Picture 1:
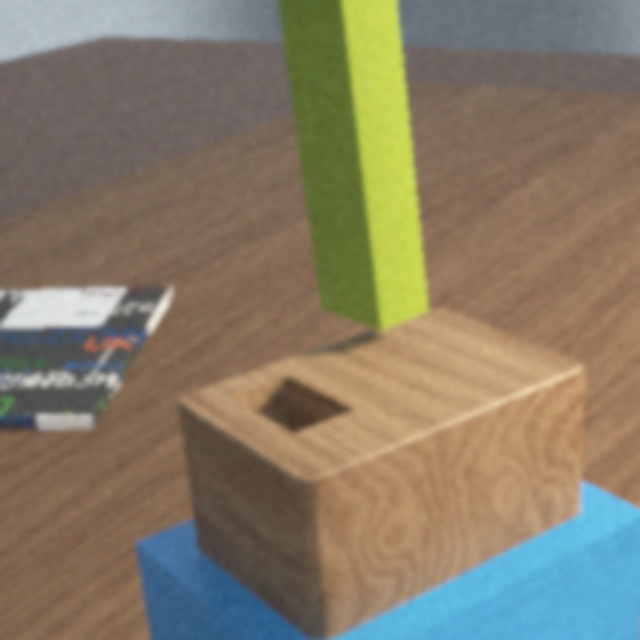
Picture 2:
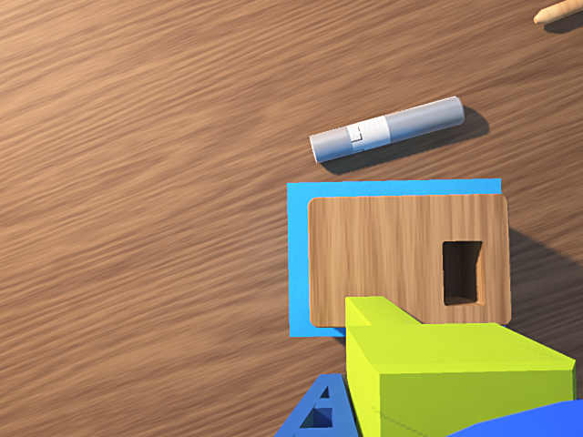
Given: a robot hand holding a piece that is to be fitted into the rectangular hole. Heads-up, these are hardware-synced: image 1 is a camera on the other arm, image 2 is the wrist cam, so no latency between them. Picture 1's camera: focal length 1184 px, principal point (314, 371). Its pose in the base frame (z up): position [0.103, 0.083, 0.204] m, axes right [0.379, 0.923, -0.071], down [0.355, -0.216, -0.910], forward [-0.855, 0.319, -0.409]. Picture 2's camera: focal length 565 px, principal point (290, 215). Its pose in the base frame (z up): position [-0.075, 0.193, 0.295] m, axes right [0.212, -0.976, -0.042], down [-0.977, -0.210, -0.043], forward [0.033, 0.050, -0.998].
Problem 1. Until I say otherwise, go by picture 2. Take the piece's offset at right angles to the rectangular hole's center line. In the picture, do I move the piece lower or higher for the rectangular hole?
Move it higher in the picture.
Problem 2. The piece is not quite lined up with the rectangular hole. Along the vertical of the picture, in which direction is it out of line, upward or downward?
Downward
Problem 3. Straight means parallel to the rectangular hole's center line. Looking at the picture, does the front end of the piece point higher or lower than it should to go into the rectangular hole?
higher
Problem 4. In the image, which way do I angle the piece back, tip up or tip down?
Tip down
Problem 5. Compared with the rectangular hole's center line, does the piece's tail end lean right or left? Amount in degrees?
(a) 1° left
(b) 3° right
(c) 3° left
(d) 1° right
b
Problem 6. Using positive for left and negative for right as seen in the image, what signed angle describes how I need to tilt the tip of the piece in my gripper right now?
-3°
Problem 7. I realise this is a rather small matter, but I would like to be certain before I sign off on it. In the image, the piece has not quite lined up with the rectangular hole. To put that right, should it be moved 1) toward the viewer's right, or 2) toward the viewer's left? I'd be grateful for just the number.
1
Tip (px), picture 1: (373, 309)
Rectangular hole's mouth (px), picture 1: (290, 402)
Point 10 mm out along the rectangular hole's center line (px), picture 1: (286, 350)
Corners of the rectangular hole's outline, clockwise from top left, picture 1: (229, 395), (288, 374), (355, 409), (293, 433)
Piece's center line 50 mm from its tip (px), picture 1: (342, 55)
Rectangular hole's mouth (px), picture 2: (463, 273)
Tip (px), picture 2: (365, 328)
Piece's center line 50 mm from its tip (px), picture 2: (399, 370)
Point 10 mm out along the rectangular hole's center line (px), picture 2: (472, 275)
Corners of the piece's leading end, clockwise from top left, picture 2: (345, 297), (384, 296), (386, 360), (346, 361)
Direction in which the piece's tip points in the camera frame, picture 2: [-0.02, 0.01, 1.00]
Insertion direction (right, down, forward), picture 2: [0.04, 0.04, 1.00]
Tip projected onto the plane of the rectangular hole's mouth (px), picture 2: (364, 326)
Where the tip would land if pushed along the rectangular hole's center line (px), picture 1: (374, 328)
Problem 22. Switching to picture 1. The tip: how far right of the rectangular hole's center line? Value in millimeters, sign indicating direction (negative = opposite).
16.6
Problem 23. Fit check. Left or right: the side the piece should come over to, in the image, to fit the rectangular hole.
Left
